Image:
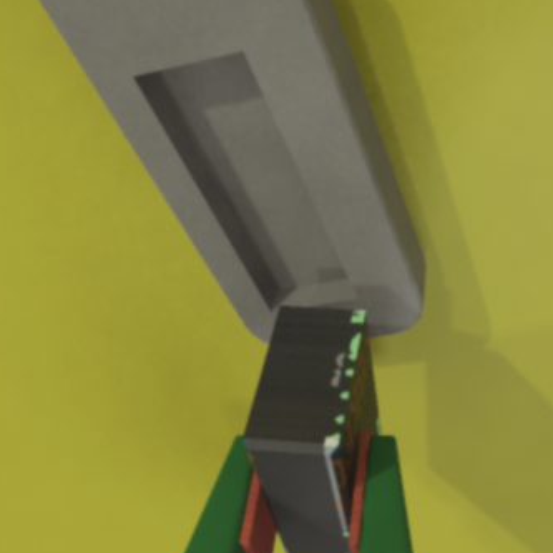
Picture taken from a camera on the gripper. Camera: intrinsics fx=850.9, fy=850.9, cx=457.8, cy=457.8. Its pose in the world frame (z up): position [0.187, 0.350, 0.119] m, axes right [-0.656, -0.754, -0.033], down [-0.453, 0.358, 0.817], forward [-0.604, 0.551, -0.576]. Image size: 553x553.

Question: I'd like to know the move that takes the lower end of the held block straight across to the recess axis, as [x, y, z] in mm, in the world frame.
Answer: [29.5, -15.1, 0.0]

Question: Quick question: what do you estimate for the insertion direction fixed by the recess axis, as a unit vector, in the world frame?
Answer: [0.00, 0.00, -1.00]

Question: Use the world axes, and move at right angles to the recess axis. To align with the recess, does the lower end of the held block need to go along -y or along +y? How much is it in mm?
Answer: 15.1 mm -y

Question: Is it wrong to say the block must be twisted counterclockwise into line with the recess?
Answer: No

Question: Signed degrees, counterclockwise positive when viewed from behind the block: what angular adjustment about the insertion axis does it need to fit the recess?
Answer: +14

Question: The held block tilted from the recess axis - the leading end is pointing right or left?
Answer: right

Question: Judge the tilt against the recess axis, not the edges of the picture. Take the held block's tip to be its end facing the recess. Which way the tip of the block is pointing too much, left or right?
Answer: It points too much to the right.

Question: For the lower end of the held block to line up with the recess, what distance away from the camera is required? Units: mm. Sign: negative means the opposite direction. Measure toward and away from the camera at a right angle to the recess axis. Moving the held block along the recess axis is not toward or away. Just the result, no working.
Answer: -28.6

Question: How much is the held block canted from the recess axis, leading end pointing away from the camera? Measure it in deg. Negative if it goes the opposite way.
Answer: -2

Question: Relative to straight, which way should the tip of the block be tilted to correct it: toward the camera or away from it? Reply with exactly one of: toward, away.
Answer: away

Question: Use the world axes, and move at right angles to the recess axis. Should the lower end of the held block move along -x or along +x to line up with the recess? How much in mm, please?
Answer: 29.5 mm +x

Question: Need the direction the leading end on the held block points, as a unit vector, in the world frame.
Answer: [-0.02, -0.05, -1.00]

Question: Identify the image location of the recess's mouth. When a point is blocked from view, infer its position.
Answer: (259, 201)

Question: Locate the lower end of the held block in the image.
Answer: (339, 386)

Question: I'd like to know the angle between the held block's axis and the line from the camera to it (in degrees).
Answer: 53

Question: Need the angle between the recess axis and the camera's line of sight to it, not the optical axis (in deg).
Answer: 40

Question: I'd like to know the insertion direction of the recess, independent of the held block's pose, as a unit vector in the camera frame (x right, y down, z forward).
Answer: [0.03, -0.82, 0.58]

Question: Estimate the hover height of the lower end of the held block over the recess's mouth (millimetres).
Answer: 5.7

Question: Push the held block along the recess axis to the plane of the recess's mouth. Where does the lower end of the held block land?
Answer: (343, 360)
